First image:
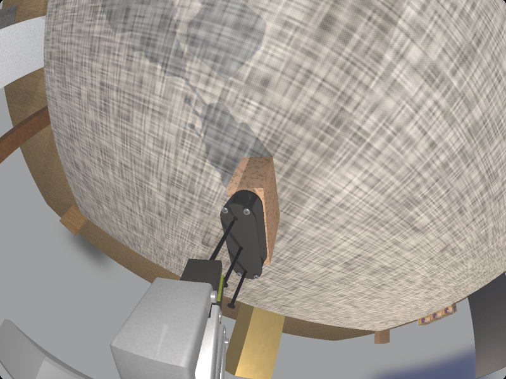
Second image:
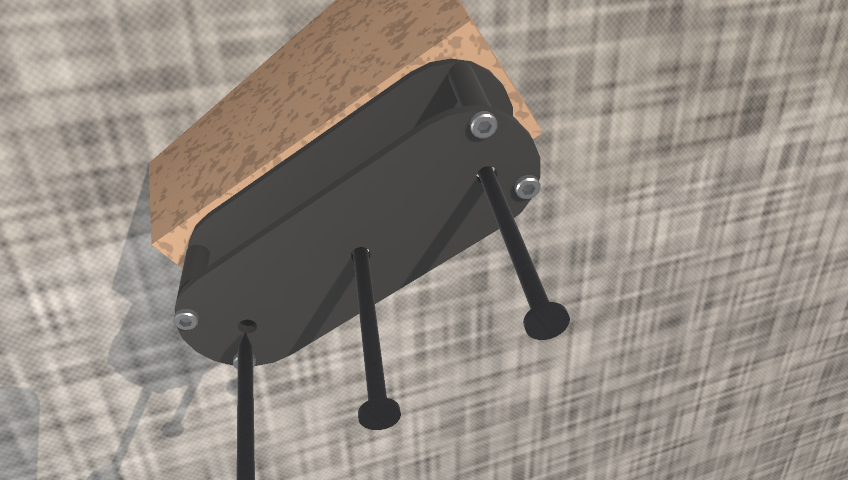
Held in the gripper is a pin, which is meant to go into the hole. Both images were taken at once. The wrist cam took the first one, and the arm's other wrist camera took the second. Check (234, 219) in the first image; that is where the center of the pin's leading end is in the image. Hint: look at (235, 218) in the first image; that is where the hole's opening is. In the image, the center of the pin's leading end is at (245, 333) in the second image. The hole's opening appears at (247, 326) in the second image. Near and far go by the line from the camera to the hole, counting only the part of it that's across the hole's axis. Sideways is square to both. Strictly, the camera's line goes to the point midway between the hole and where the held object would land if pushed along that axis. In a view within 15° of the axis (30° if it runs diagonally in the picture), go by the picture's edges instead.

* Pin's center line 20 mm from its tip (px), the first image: (223, 238)
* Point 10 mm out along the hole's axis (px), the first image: (230, 226)
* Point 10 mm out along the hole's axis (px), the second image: (244, 363)
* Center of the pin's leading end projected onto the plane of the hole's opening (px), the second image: (245, 328)
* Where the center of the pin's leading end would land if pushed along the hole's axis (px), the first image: (235, 218)

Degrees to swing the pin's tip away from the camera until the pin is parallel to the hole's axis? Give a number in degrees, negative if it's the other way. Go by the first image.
4

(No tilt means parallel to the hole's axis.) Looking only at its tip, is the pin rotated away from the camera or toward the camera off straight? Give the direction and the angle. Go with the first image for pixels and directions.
Toward the camera, 4°

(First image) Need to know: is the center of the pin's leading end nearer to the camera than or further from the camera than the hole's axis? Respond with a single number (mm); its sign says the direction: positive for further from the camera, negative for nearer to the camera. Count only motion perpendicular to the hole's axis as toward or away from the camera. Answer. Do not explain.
-0.4

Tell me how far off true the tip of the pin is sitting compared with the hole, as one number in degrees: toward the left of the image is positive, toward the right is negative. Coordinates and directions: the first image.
2°

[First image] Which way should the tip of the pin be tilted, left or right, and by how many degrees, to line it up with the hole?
Right, 2 degrees

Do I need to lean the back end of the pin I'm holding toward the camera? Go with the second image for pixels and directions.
No.
